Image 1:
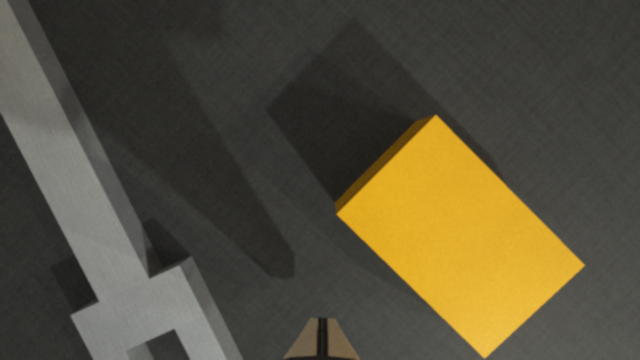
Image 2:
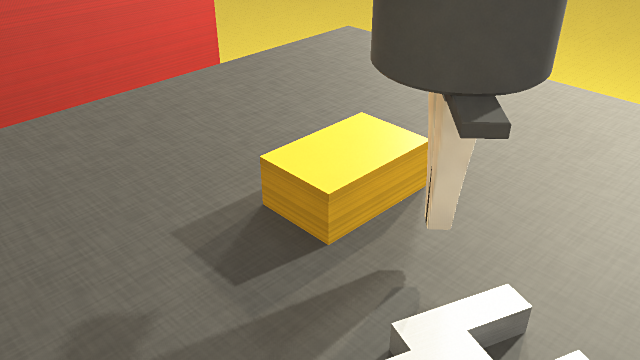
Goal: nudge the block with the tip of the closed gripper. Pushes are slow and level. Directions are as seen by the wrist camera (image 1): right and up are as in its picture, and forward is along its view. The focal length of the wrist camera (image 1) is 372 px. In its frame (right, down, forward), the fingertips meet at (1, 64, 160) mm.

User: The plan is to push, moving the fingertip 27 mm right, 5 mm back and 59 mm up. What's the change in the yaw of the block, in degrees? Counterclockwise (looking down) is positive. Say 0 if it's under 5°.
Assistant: -30

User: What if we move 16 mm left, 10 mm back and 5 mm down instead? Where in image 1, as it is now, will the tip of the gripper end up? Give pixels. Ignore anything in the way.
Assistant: (283, 352)

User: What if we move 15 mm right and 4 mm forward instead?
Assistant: (356, 326)

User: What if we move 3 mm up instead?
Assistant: (322, 323)

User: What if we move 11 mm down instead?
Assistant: (322, 355)
